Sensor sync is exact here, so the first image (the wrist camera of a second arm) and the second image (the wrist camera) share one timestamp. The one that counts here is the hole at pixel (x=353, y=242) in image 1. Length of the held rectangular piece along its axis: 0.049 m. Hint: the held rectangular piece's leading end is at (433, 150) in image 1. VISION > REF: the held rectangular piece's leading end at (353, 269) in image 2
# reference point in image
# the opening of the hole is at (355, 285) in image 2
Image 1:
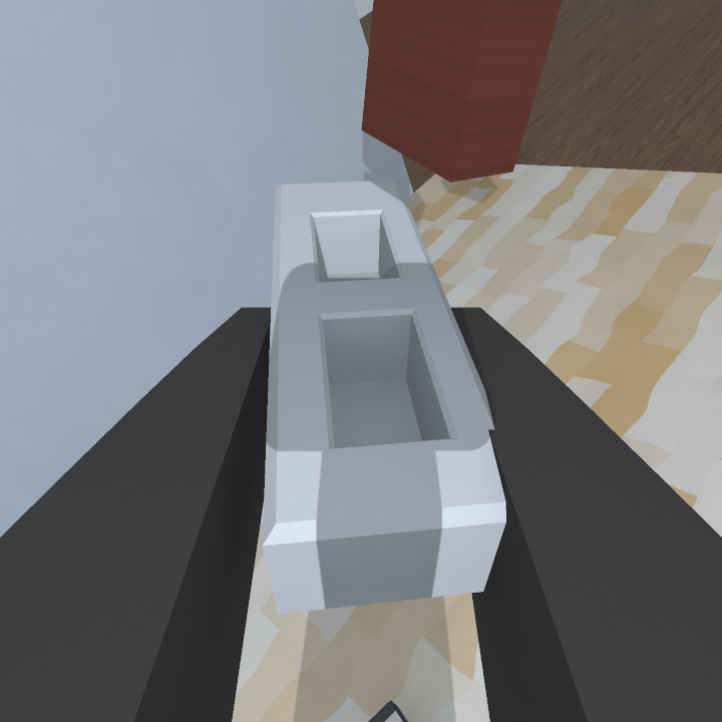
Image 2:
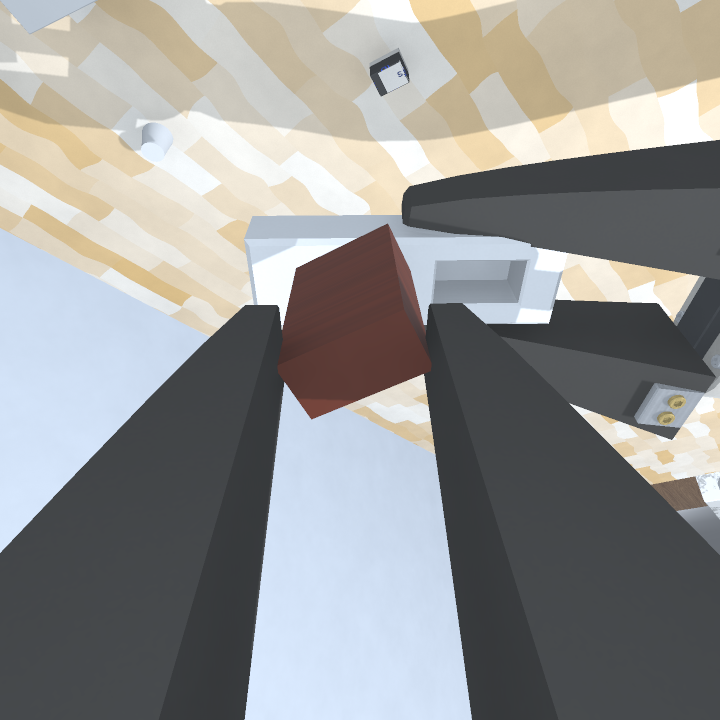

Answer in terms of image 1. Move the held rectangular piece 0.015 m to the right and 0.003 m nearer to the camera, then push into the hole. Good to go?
Not yet. That move goes the wrong way. Tilt the held rectangular piece's back end 5° to the left, pivoting on its tip. Roll it 26° clockwise, as seen from its back end. Shift the held rectangular piece 0.015 m to the left and 0.003 m nearer to the camera. Then push it straight in.
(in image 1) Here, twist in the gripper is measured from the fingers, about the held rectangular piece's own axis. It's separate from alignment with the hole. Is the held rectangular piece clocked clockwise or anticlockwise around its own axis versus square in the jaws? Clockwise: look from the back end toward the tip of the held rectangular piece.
Anticlockwise
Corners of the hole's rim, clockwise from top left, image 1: (313, 213), (380, 211), (400, 275), (319, 280)
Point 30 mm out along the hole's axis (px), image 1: (352, 83)
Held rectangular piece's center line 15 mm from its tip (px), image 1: (449, 60)
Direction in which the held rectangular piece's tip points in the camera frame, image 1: [-0.10, 0.76, 0.64]
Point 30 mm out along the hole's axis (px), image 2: (355, 340)
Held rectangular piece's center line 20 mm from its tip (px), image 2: (353, 302)
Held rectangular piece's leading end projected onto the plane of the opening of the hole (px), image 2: (353, 240)
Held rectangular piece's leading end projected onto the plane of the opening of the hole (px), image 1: (425, 237)
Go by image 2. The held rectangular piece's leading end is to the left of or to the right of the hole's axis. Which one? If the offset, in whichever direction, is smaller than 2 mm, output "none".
none
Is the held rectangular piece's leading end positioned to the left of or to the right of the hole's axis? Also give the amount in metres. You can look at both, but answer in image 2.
0.000 m
